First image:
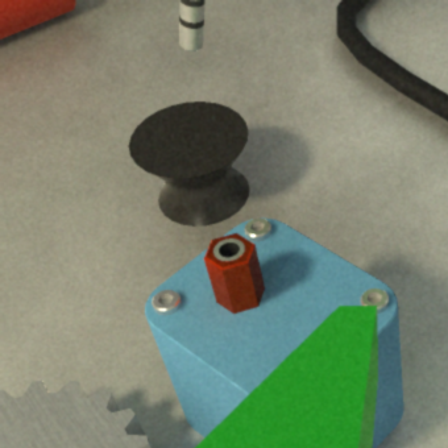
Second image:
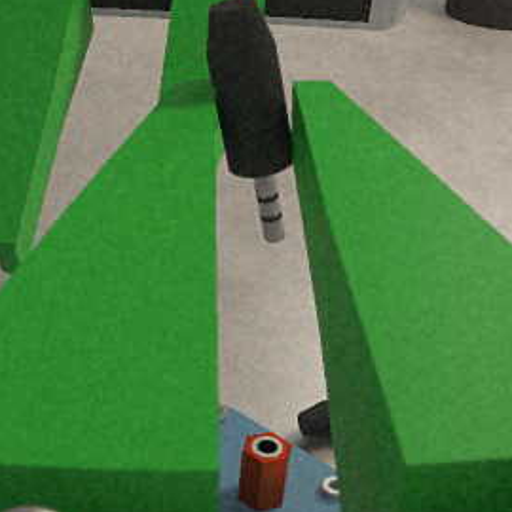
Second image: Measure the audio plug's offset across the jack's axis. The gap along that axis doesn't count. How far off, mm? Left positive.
2.4 mm

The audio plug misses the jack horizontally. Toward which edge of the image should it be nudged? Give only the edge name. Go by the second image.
right

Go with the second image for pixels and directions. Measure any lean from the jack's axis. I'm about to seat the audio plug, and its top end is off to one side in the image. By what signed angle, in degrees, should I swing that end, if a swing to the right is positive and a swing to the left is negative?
13.3°

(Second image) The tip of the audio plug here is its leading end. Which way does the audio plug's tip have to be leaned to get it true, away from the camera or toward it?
Toward

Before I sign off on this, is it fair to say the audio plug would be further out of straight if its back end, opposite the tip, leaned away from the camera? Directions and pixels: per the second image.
No
